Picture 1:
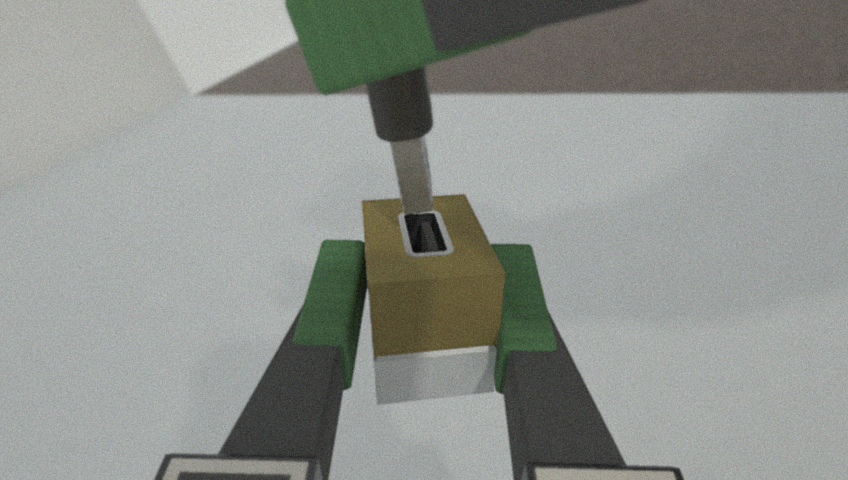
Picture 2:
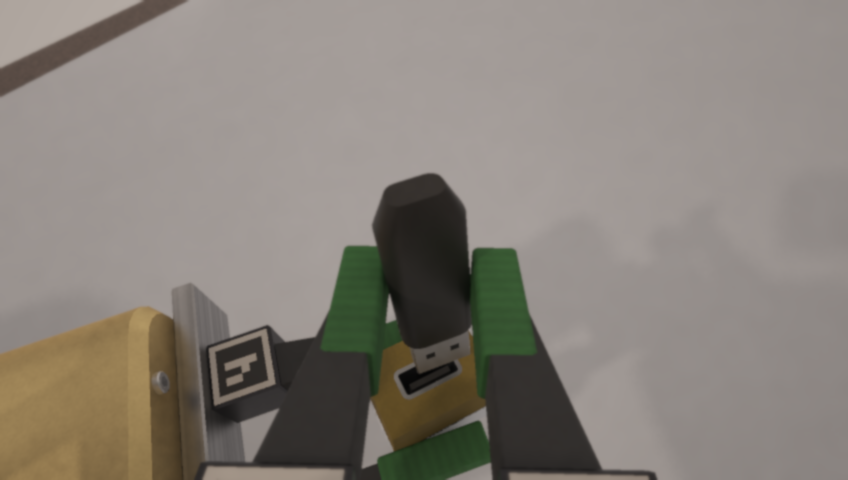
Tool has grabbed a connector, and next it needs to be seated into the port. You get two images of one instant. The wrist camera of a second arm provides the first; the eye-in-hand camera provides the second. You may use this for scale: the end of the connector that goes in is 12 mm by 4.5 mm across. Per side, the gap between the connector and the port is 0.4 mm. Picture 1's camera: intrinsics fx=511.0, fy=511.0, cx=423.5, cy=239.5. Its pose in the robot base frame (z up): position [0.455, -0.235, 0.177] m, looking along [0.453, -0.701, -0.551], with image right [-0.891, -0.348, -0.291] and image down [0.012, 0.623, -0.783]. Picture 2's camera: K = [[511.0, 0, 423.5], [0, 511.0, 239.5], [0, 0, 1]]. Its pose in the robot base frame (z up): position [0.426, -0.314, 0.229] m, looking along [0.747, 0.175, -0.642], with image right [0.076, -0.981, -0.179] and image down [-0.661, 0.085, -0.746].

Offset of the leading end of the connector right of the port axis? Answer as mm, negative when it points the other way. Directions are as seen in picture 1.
-1

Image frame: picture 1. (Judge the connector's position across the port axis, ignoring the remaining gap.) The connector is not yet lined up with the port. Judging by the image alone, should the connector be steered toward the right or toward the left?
Toward the right

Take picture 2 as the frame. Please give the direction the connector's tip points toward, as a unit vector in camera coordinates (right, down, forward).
[0.11, 0.67, 0.74]

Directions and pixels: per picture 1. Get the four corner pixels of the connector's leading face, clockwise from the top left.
[405, 179], [431, 176], [433, 211], [404, 215]

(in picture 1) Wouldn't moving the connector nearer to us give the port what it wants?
Yes

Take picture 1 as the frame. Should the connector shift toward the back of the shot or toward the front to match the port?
Toward the front

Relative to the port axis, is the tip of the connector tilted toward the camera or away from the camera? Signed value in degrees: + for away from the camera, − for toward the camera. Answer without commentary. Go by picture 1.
3

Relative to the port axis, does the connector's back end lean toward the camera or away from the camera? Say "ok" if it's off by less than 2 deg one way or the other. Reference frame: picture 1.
toward

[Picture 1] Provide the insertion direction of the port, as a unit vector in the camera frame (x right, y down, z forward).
[0.00, 0.87, 0.50]

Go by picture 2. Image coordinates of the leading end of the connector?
[441, 355]

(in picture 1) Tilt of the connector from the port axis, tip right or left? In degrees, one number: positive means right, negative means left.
9

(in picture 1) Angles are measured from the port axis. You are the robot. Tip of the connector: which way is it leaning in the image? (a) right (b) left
a

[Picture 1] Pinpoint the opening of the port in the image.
[424, 231]

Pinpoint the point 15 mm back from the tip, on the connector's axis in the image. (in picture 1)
[402, 102]

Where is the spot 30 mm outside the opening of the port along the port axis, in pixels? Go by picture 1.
[423, 28]

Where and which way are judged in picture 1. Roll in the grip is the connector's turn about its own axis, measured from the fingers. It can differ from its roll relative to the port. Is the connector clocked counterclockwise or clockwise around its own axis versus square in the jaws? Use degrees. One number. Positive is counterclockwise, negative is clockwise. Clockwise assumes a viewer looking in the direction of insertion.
21

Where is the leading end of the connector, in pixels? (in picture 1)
[418, 194]

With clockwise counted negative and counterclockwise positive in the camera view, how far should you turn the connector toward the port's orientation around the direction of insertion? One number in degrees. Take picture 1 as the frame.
+7°

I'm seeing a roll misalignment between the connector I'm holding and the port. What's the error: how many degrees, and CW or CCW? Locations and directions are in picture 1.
7° CW

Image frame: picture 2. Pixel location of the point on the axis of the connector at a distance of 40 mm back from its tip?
[420, 230]

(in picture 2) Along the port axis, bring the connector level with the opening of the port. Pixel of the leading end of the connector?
[440, 364]

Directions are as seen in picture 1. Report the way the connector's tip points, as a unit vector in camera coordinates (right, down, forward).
[0.15, 0.83, 0.54]

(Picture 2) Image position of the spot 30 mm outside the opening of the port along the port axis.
[429, 310]

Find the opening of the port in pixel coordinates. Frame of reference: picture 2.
[428, 372]

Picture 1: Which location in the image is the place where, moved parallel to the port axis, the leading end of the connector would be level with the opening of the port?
[418, 222]
